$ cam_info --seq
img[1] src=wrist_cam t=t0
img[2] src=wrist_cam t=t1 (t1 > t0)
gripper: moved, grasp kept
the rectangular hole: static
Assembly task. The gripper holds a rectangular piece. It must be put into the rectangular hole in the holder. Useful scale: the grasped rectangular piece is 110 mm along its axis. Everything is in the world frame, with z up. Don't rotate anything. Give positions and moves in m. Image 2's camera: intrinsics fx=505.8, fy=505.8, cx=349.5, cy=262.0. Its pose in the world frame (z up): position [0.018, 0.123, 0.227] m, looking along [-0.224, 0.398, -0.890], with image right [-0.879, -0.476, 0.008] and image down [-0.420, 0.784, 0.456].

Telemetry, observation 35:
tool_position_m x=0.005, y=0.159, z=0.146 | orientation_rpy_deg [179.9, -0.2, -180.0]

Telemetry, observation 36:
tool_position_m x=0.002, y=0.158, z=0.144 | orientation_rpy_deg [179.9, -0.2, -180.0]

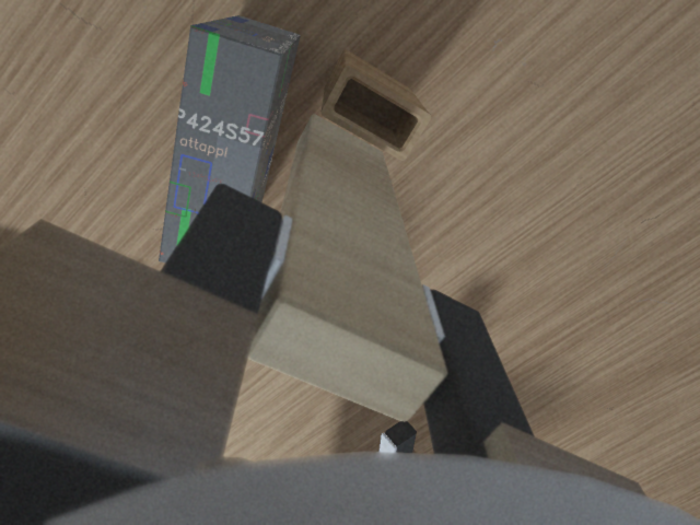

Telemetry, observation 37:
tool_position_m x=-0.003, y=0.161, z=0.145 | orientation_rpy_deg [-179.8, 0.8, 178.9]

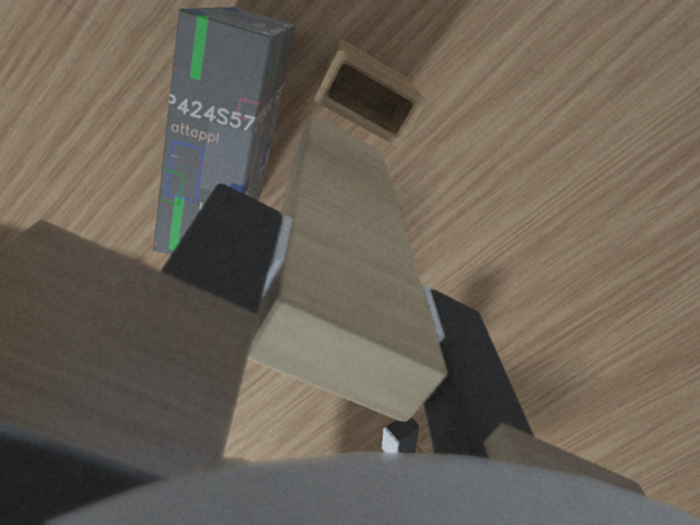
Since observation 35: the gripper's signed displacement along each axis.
x=-0.008, y=0.002, z=-0.001
